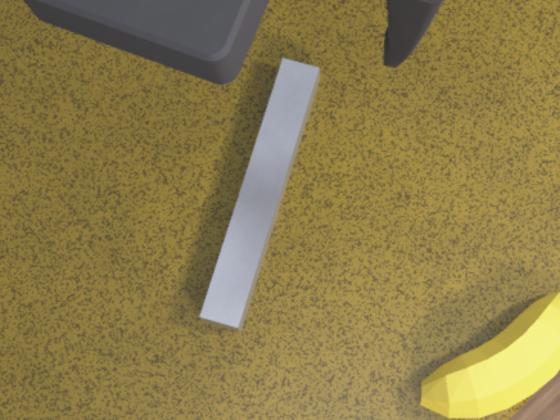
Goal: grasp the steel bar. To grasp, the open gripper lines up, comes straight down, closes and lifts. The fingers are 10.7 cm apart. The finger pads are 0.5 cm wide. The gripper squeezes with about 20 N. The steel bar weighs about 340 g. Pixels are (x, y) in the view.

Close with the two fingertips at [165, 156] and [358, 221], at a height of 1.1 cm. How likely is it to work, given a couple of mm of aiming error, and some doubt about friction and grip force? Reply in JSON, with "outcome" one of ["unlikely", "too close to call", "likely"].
{"outcome": "likely"}
